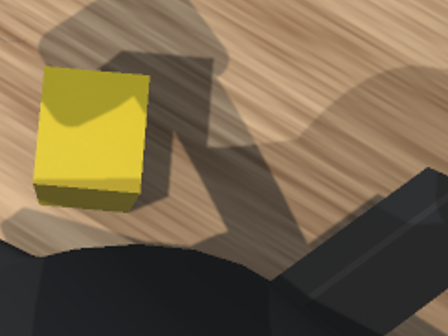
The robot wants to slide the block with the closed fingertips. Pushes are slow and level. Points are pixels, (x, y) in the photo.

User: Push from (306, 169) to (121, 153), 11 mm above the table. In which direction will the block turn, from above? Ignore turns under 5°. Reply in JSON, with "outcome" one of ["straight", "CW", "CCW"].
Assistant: {"outcome": "straight"}

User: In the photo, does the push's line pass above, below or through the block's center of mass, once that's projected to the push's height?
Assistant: Through it

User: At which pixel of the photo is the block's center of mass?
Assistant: (89, 145)

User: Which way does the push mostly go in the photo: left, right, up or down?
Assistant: left
